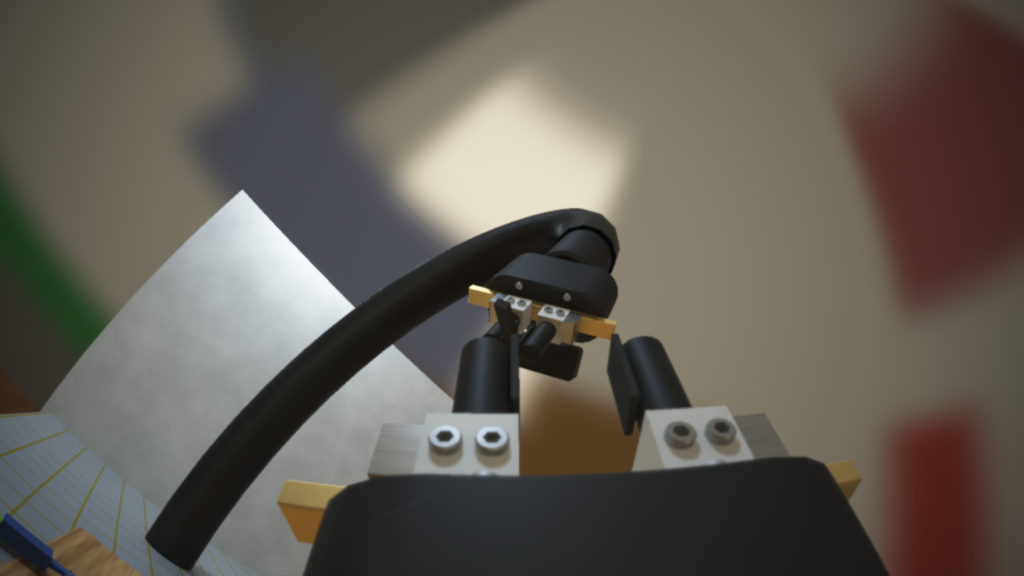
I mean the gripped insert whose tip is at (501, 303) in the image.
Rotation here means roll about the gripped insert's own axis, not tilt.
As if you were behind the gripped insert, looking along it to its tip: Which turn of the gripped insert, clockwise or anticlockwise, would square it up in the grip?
clockwise
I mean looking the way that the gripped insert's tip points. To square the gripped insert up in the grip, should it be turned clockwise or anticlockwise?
clockwise
